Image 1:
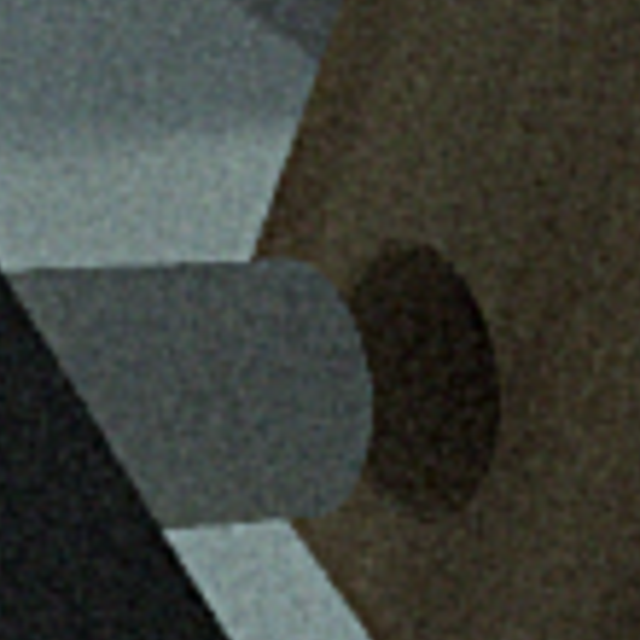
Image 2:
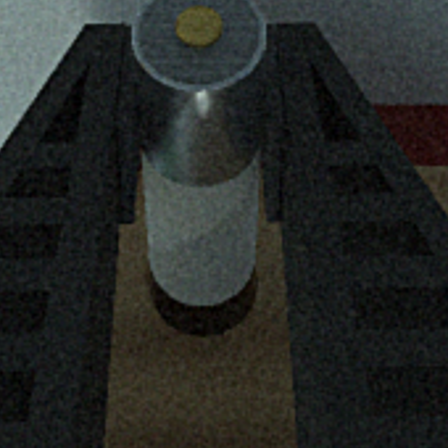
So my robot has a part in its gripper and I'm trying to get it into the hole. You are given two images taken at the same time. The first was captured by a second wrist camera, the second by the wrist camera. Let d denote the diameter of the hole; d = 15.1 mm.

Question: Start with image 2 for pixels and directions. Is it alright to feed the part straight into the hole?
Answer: Yes. It's lined up and straight, so push it straight in.
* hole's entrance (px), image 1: [409, 378]
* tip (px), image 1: [301, 386]
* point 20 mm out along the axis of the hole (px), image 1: [113, 395]
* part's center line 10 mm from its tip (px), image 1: [151, 396]
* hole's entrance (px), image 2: [203, 279]
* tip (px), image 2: [202, 253]
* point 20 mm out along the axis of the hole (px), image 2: [203, 207]
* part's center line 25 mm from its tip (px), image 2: [201, 155]
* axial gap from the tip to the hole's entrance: 0.75 cm
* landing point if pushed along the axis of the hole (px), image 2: [202, 279]
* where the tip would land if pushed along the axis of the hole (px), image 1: [408, 380]
